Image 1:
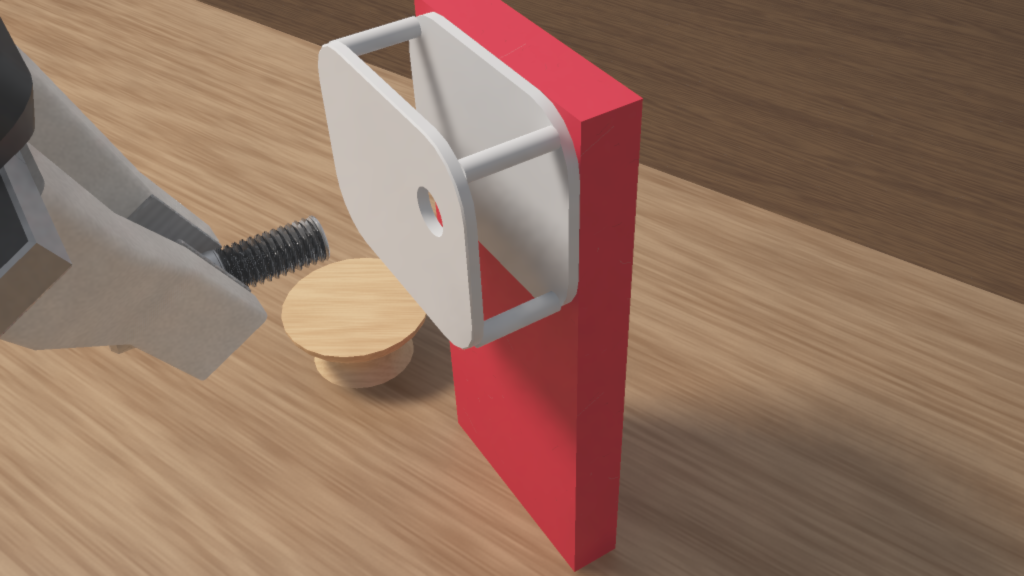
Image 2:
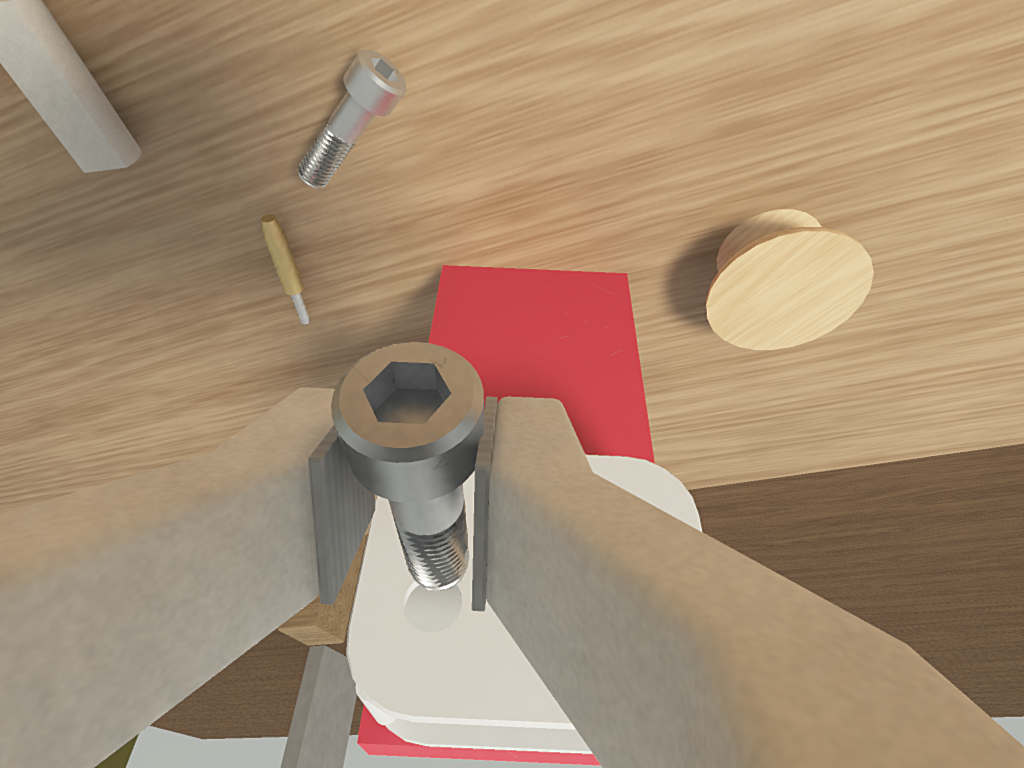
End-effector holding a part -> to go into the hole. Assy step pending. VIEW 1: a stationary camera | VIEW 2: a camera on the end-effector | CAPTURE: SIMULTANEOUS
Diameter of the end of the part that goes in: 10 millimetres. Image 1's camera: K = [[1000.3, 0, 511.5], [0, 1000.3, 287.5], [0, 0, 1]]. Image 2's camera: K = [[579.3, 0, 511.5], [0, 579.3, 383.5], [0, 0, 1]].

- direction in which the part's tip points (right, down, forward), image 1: [0.85, -0.35, 0.40]
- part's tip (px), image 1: (320, 237)
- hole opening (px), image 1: (429, 211)
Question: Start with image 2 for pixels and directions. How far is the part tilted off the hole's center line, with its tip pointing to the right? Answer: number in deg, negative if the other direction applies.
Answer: 0
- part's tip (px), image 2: (438, 561)
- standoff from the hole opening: 2.3 cm
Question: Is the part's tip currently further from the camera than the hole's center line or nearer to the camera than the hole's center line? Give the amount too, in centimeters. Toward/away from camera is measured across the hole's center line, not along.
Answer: nearer, 0.2 cm
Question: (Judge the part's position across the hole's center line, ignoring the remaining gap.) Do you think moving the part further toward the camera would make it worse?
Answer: Yes
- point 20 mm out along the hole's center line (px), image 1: (343, 245)
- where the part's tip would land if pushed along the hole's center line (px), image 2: (447, 611)
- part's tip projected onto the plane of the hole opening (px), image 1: (422, 198)
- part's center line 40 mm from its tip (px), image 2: (412, 417)
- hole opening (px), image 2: (432, 602)
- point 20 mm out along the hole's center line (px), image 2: (423, 559)
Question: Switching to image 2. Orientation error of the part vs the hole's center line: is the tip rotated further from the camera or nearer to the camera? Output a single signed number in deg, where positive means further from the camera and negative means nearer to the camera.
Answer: 1
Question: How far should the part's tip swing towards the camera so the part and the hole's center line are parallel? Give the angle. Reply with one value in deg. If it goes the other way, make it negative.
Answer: 1
